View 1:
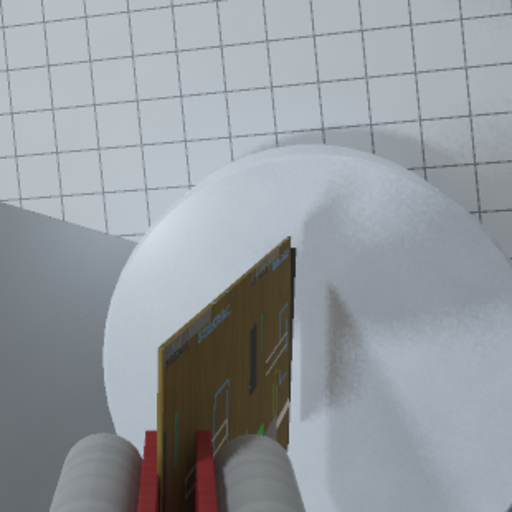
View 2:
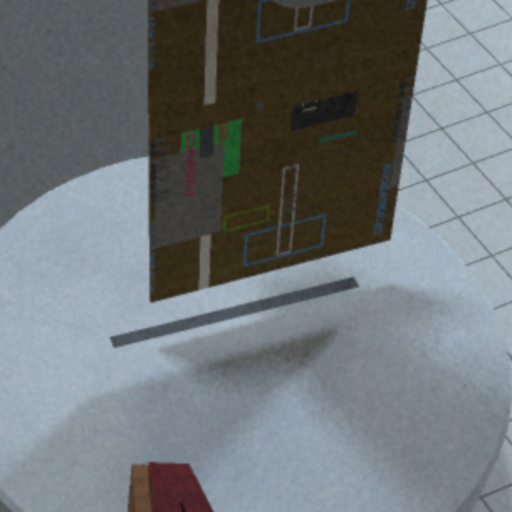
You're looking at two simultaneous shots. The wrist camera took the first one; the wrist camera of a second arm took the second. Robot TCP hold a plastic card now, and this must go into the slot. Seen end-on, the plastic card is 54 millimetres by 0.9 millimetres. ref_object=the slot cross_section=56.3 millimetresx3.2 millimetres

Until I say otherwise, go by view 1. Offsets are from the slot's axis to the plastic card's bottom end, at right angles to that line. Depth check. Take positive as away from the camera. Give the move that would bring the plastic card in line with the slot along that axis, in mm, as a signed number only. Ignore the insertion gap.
+6
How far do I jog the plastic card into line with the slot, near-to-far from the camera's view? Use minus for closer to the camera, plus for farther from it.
+6 mm
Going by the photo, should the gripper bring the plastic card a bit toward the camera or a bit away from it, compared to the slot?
A bit away from the camera, 6 mm.
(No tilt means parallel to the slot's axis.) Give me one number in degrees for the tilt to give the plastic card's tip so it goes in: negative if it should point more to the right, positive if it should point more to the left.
+11°
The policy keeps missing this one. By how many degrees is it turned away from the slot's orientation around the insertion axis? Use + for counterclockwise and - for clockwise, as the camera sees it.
2°
